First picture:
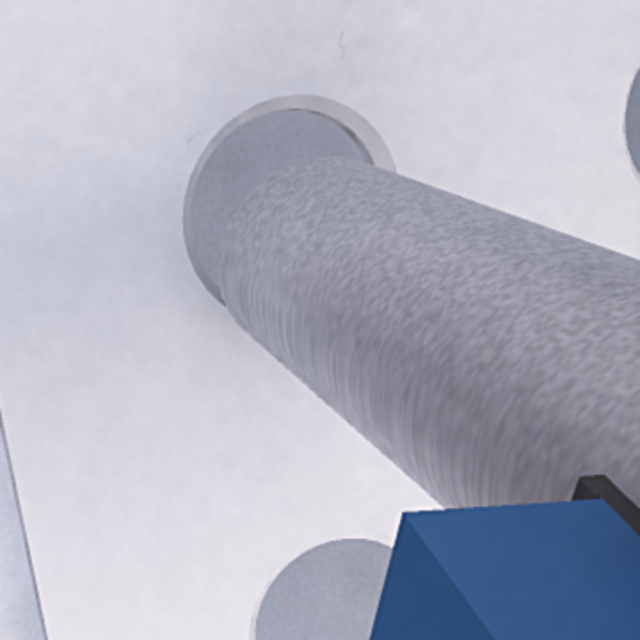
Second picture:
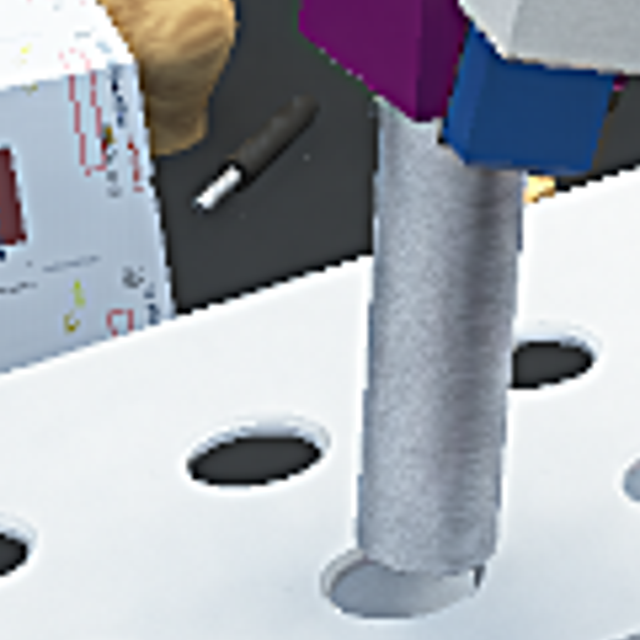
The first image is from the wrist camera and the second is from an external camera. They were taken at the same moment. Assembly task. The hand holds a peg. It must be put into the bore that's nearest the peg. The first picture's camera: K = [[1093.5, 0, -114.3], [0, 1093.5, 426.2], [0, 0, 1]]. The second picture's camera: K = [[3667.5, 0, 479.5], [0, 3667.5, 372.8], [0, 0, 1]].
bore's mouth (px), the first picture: (292, 212)
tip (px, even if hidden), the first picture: (311, 254)
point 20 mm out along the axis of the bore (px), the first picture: (392, 219)
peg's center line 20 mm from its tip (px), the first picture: (399, 306)
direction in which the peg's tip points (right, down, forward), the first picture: [-0.03, -0.38, 0.92]
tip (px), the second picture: (425, 546)
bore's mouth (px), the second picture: (401, 576)
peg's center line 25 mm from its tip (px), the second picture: (436, 395)
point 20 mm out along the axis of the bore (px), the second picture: (386, 455)
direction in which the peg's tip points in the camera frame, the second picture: [-0.07, 0.88, 0.46]
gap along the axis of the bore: 3.5 mm
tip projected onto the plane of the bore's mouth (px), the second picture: (428, 566)
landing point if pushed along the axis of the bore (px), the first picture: (296, 251)
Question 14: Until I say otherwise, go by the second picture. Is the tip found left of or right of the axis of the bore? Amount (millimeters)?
4.0 mm right
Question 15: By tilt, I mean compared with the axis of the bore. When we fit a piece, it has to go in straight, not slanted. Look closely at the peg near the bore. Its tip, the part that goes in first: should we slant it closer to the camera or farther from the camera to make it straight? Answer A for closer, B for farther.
A
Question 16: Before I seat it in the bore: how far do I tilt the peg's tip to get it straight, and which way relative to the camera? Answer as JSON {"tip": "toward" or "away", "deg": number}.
{"tip": "toward", "deg": 1.5}
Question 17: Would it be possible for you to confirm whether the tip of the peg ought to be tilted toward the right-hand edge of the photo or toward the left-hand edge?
It ought to be tilted toward the right-hand edge.
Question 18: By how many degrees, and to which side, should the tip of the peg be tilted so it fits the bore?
9.7° to the right
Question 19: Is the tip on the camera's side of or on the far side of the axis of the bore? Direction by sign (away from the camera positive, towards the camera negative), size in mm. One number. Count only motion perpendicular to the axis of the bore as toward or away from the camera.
1.7
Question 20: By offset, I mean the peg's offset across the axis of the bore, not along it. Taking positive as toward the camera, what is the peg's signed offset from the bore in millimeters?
-1.7 mm
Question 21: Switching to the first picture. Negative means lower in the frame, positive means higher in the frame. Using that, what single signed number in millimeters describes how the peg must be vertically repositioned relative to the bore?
+4.2 mm
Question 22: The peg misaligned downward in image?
Yes
